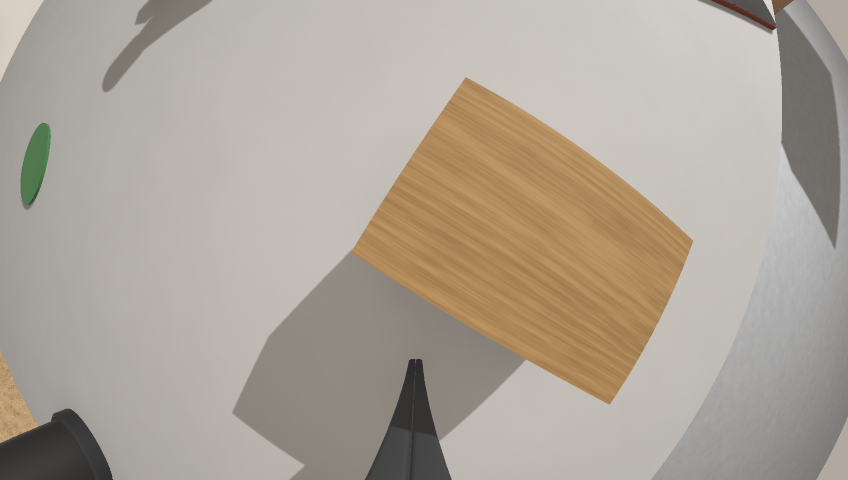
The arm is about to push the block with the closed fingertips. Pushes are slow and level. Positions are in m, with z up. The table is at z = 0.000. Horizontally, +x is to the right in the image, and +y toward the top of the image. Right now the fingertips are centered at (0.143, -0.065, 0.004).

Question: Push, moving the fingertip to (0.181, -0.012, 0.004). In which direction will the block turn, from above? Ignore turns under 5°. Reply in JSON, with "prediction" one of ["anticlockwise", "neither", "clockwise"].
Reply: {"prediction": "neither"}
